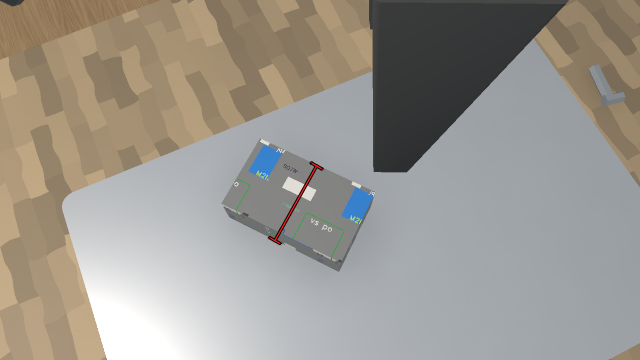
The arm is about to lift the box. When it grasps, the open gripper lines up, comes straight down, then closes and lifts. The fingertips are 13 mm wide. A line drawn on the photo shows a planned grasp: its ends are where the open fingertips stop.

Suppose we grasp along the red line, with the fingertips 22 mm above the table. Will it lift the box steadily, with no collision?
Yes.

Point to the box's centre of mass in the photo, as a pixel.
(299, 205)
